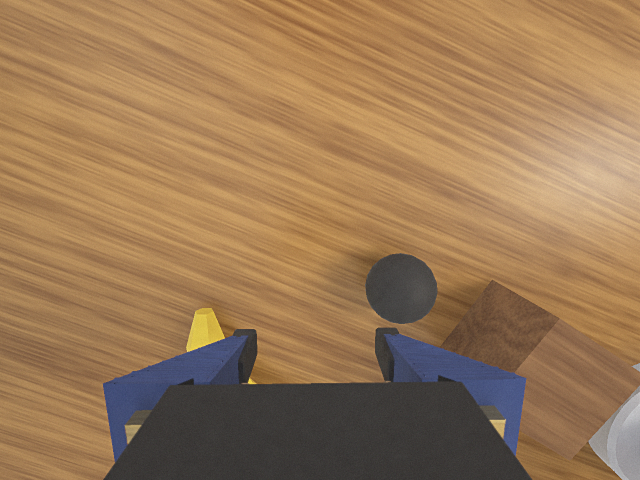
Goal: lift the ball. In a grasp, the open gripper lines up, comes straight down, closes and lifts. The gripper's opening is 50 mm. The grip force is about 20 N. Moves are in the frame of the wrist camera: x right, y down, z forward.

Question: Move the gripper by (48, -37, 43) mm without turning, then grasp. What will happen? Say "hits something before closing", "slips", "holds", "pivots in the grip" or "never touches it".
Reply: slips

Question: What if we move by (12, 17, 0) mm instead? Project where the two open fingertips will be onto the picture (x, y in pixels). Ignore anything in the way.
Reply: (286, 383) and (403, 381)

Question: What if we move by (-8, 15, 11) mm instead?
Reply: (244, 367) and (352, 365)
